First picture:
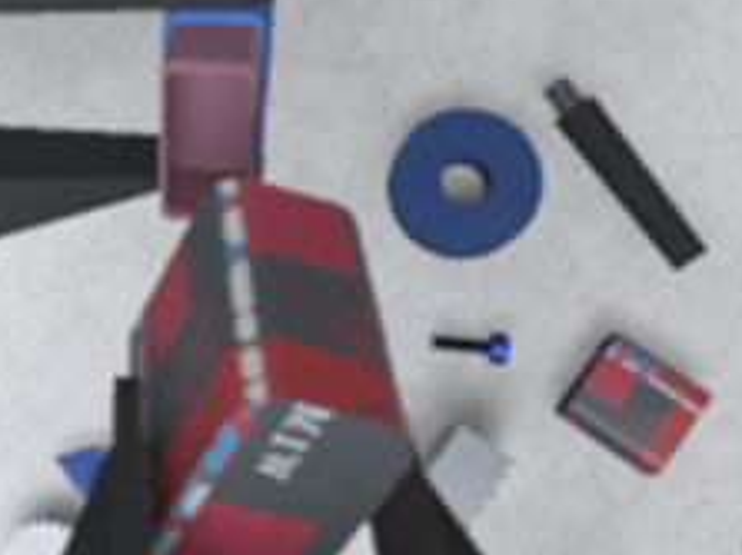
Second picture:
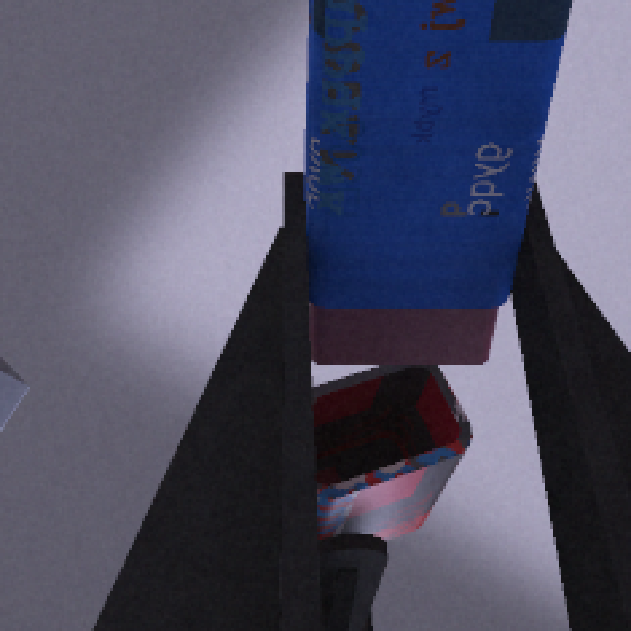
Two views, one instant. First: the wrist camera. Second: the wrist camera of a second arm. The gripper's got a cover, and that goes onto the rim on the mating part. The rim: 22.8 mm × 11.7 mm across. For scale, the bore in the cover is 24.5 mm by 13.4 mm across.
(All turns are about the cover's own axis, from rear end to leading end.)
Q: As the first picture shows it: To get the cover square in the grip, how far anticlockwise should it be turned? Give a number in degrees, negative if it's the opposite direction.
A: 20

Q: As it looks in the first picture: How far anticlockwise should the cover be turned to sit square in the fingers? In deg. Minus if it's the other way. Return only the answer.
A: 20

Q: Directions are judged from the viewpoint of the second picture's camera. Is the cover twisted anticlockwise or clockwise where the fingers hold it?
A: Anticlockwise

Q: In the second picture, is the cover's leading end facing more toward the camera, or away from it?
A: Toward

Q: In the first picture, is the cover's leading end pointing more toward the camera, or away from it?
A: Away

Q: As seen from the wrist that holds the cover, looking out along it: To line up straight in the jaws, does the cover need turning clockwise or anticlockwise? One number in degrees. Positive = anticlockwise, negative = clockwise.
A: 20
